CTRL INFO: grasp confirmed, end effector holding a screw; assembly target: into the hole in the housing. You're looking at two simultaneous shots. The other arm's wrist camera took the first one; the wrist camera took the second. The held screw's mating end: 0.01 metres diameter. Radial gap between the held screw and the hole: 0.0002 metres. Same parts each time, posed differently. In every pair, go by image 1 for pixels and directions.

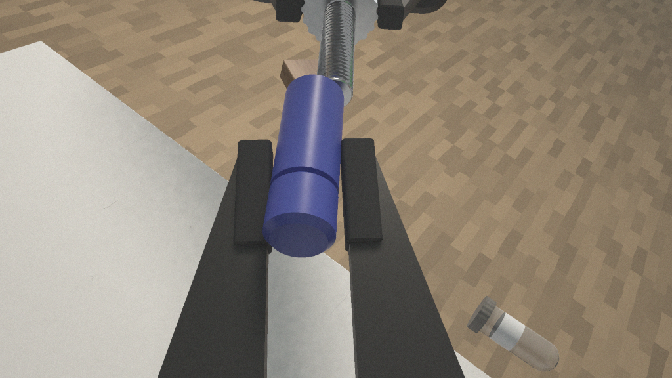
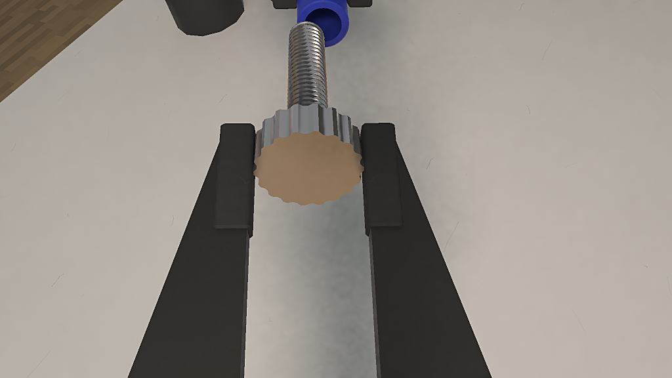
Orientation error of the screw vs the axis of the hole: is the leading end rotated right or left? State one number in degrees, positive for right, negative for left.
0
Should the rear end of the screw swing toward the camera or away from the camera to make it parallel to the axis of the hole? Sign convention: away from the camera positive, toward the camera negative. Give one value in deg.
-3
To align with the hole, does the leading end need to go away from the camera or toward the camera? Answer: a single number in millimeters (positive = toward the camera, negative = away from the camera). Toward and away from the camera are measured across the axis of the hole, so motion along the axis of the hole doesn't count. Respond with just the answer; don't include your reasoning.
1.3
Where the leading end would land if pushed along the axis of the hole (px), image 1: x=333, y=103
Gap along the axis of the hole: 3.2 mm

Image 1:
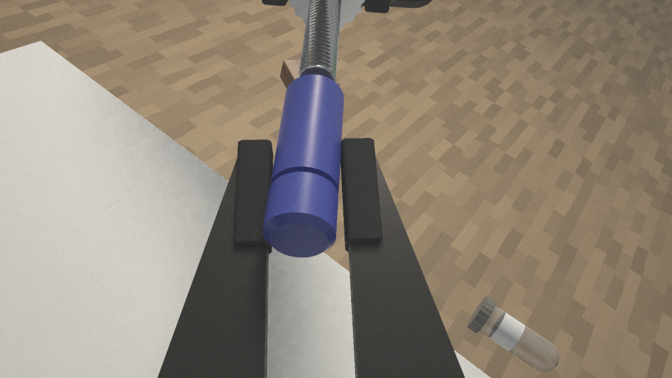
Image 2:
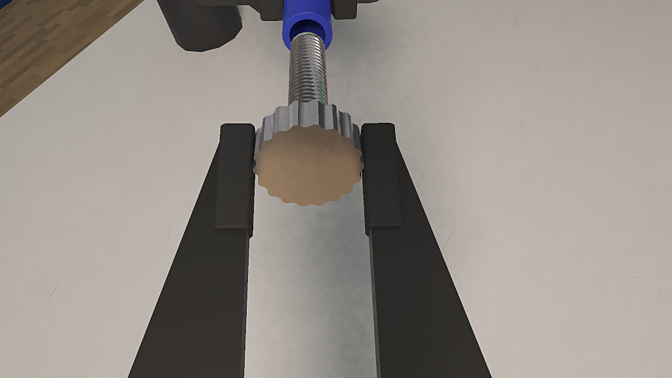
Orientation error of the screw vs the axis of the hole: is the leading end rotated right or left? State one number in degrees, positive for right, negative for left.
0
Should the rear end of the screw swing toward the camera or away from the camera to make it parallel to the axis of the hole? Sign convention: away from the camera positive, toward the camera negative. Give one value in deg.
0
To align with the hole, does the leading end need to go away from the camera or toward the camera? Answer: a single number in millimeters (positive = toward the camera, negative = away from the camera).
0.0
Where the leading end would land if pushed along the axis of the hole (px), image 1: x=314, y=97
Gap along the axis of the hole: 6.2 mm

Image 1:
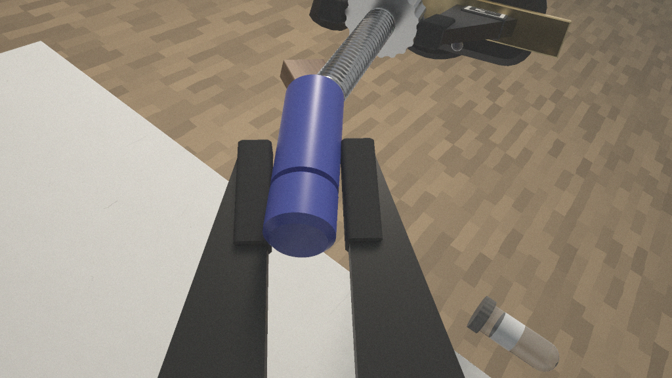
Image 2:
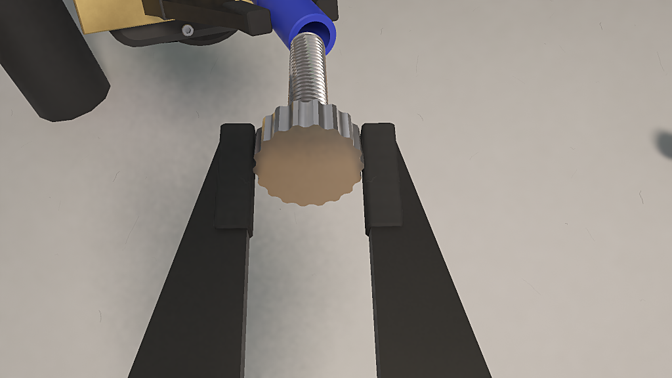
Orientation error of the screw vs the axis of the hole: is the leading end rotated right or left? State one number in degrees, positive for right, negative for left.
-20
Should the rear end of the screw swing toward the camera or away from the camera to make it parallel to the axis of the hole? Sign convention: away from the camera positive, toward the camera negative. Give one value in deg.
-4
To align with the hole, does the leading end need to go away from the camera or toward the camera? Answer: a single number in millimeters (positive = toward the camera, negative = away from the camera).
0.6
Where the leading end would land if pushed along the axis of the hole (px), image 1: x=325, y=100
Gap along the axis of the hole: 2.6 mm

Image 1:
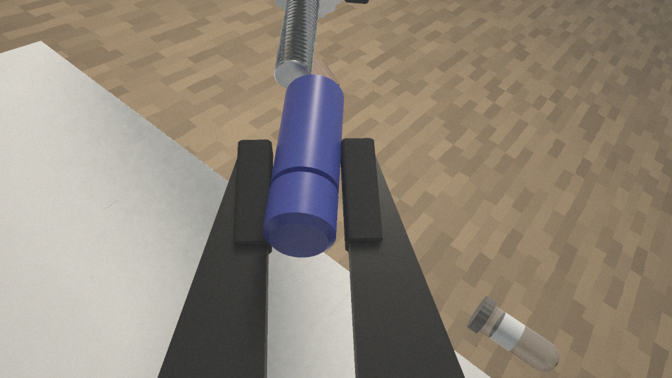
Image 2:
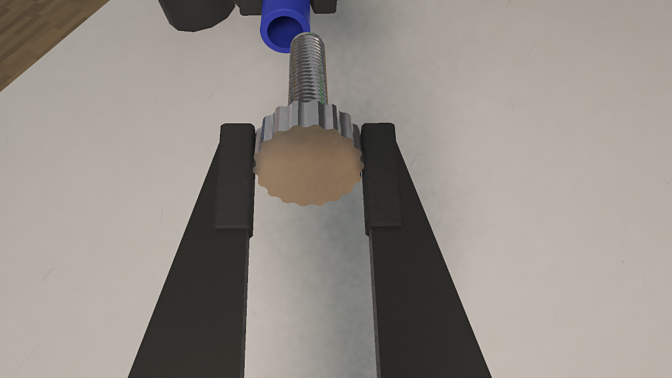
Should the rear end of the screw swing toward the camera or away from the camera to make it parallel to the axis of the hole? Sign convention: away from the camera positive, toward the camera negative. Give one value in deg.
3
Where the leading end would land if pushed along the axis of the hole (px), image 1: x=289, y=95
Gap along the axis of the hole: 7.6 mm
